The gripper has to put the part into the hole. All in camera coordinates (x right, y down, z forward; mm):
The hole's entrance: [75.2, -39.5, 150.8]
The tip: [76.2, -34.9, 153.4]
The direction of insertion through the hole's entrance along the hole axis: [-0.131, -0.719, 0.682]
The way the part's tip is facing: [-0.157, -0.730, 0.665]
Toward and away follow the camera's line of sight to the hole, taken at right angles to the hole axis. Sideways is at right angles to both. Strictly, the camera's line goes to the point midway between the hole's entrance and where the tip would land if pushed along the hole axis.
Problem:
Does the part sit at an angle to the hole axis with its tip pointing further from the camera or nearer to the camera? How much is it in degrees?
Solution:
1.9° nearer
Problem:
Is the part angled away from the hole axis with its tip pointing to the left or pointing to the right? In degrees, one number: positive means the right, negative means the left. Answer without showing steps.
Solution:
-0.2
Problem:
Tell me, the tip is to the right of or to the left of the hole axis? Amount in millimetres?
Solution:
3.3 mm left
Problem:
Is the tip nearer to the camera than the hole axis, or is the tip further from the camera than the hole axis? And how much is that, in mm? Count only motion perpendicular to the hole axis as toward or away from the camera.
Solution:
4.0 mm further
